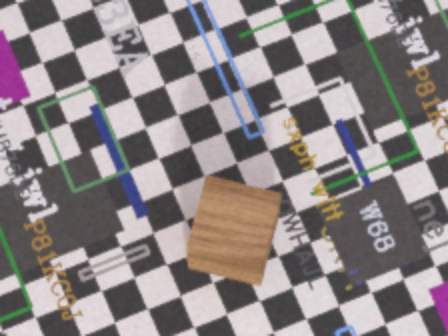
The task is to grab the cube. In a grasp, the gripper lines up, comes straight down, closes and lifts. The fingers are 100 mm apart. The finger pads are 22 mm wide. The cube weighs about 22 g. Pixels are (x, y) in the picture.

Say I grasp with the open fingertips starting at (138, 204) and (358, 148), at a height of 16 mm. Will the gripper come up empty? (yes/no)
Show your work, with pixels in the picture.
Way in: clear.
The fingers overlap it by 17 mm from their tips.
They meet a corner or a slope.
That's too steep for friction to hold.
Answer: yes
